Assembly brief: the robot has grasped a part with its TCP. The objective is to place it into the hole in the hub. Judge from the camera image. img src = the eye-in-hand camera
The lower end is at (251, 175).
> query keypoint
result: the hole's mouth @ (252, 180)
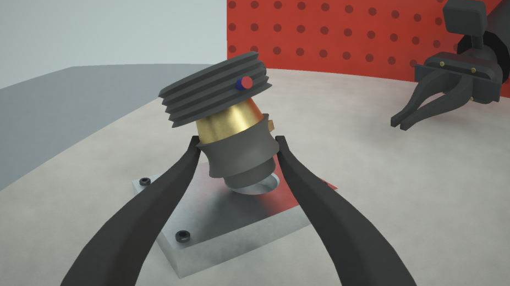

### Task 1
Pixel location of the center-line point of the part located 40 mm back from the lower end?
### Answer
(215, 91)
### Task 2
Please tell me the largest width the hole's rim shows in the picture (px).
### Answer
51 px
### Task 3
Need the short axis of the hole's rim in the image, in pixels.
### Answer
25 px
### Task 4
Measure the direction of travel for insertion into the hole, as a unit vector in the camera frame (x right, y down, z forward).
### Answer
[0.00, 0.92, 0.40]
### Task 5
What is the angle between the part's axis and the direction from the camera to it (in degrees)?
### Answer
72 deg
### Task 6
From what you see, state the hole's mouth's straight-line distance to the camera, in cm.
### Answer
15.0 cm
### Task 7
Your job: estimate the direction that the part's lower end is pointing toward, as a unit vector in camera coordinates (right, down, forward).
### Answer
[0.38, 0.90, 0.22]
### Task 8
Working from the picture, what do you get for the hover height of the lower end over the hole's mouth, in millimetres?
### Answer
6.8 mm
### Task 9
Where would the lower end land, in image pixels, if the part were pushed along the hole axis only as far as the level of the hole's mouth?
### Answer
(251, 189)
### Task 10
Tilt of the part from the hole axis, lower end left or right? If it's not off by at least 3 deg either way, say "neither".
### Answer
right
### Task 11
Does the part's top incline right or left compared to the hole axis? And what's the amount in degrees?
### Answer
left, 23 deg
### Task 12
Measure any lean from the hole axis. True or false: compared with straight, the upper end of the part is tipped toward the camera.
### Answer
False
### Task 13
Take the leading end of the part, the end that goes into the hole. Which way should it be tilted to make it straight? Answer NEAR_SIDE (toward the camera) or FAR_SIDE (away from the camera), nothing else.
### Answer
FAR_SIDE
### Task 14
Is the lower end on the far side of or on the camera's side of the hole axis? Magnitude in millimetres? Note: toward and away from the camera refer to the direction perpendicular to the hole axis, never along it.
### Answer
camera's side, 8.3 mm
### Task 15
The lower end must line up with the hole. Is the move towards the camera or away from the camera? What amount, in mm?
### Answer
away, 8.3 mm
